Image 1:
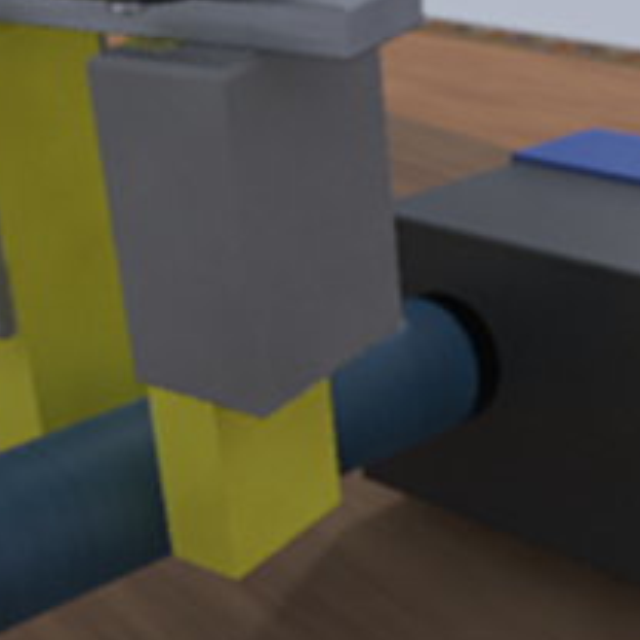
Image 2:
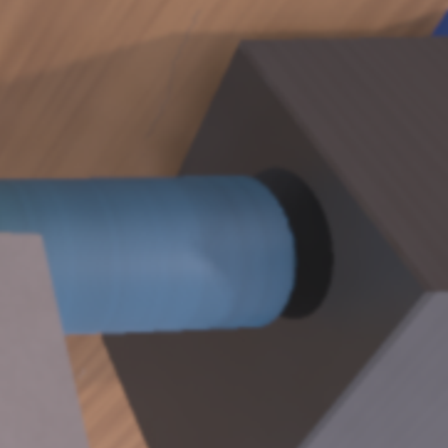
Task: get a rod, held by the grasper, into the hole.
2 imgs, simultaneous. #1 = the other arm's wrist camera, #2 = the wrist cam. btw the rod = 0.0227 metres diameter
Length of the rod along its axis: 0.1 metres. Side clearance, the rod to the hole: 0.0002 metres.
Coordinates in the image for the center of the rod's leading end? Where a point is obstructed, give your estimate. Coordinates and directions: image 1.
(426, 362)
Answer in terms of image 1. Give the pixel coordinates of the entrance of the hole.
(444, 357)
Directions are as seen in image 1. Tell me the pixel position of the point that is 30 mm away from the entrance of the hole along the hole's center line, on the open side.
(326, 407)
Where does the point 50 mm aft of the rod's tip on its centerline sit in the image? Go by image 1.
(210, 453)
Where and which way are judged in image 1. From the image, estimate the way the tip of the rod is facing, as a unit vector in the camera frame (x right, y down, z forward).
[0.75, -0.27, 0.60]
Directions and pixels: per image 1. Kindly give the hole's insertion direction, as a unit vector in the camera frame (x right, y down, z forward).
[0.74, -0.26, 0.62]
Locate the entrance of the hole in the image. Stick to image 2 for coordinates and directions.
(281, 242)
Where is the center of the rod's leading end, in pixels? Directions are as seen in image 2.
(251, 249)
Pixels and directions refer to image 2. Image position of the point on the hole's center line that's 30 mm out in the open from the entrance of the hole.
(98, 253)
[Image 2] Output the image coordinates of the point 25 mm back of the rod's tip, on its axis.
(97, 254)
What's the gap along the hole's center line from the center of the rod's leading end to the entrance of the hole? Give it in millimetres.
5.3 mm
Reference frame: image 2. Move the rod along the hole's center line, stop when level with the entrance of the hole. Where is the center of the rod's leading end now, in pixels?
(282, 247)
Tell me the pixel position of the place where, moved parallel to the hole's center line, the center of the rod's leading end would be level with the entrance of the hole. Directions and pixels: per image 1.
(446, 354)
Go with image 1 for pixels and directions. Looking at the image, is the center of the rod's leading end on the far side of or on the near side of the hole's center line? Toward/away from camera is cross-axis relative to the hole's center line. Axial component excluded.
near side
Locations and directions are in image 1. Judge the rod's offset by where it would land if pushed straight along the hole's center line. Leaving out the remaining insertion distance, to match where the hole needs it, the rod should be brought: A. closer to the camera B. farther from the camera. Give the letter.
B
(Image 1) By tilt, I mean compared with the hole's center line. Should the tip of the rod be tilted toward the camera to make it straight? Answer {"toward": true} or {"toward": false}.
{"toward": false}
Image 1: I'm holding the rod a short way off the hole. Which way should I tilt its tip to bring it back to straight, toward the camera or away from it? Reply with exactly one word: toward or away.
away
